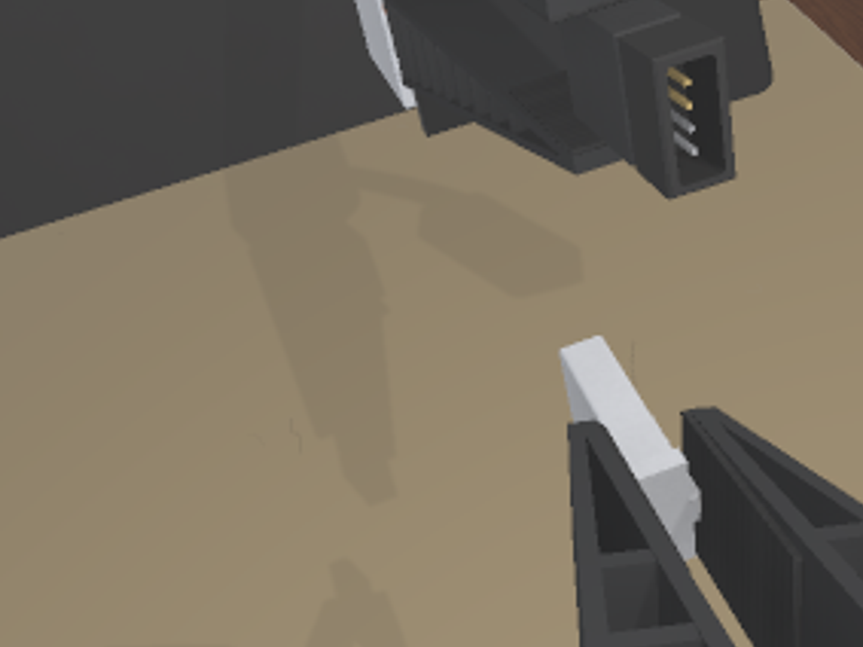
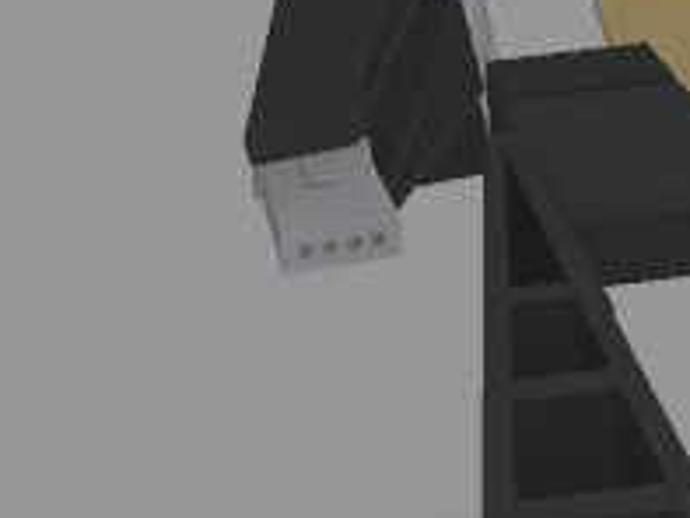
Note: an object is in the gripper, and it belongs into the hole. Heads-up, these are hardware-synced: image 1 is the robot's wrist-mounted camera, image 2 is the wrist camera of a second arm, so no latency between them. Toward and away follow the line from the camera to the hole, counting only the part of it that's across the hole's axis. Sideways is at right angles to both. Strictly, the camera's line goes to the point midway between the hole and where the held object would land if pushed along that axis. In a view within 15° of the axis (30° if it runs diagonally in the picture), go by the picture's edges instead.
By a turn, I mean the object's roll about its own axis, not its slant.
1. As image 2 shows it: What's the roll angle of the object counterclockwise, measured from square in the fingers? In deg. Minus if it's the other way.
-11
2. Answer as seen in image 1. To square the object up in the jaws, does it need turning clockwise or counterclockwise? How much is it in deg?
clockwise, 11°
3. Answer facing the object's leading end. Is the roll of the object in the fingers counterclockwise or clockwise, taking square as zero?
clockwise
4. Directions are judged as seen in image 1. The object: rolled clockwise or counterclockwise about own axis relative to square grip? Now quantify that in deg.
counterclockwise, 11°
